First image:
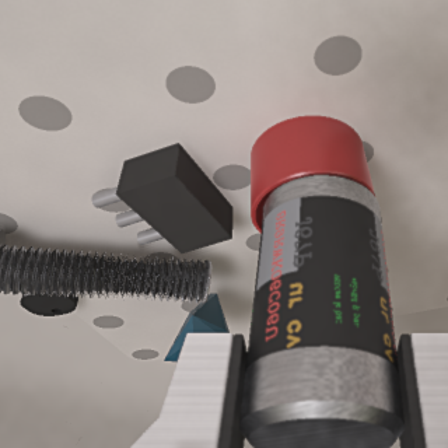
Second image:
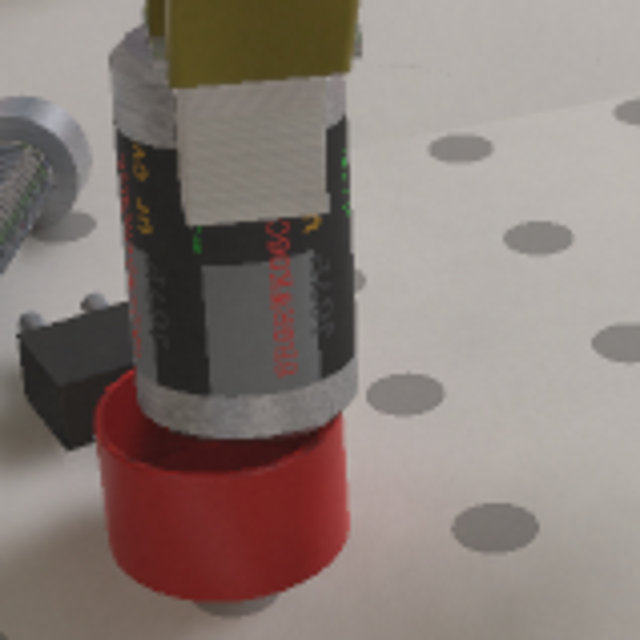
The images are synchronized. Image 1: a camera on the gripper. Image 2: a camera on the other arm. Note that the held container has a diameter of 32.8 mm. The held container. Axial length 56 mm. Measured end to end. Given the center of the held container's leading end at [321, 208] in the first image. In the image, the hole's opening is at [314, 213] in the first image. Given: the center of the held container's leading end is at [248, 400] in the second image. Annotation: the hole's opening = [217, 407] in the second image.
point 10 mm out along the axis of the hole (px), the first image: [318, 242]
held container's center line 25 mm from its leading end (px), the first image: [321, 291]
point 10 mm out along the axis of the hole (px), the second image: [211, 350]
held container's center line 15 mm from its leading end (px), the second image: [242, 307]
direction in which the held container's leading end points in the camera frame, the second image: [0.05, 0.94, 0.34]
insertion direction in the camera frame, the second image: [0.06, 0.89, 0.45]
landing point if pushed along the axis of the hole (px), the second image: [249, 410]
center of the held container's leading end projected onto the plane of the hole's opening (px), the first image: [321, 203]
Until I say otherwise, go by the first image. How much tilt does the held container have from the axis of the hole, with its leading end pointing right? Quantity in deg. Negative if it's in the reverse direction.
6
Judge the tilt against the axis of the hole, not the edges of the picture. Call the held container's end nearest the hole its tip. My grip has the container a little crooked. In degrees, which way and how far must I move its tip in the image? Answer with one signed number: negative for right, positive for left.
6°
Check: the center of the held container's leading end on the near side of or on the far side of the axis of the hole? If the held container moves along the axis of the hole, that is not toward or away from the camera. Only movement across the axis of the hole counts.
near side
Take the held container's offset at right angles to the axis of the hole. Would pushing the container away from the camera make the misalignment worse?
No
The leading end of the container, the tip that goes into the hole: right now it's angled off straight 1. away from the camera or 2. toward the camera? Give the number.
1
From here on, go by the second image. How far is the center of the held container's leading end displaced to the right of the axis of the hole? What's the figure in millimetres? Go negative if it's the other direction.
5
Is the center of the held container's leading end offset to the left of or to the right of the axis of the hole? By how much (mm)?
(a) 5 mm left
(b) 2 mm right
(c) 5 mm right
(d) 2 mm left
c
